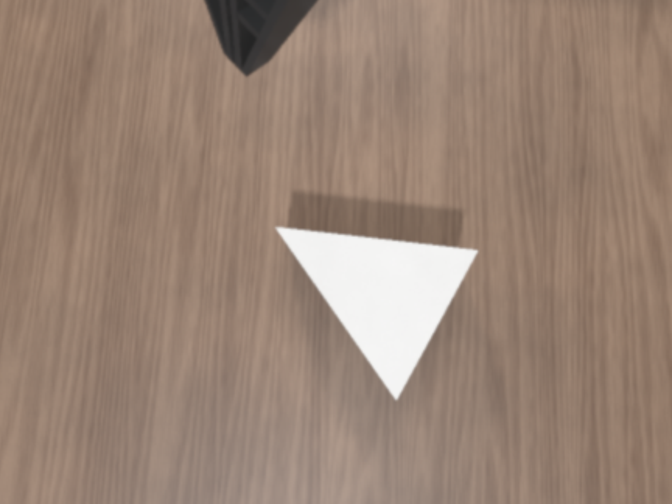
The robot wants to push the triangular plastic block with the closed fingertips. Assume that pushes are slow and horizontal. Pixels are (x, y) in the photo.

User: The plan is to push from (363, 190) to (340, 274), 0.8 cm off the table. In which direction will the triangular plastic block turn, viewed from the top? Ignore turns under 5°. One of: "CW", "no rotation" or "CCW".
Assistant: CCW
